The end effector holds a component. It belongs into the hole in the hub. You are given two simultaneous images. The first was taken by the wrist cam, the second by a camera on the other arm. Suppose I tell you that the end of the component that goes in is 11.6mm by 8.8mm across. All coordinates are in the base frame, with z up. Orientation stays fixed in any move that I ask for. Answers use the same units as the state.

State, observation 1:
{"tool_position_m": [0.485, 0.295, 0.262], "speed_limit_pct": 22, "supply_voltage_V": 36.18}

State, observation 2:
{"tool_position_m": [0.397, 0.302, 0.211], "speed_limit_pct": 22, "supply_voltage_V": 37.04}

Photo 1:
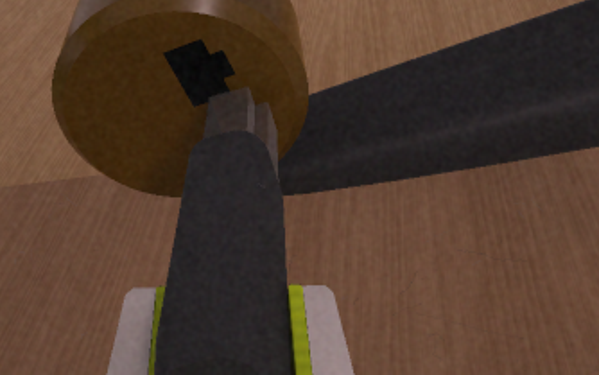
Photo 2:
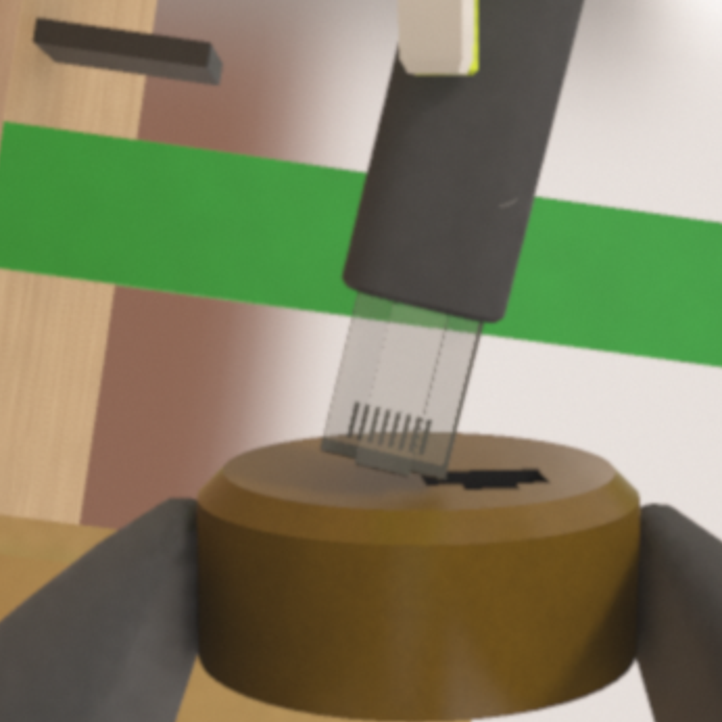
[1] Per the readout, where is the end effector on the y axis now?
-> 0.302 m
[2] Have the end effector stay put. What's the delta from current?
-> [0.000, 0.000, 0.000]
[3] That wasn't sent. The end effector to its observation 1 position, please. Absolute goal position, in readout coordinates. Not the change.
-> [0.485, 0.295, 0.262]
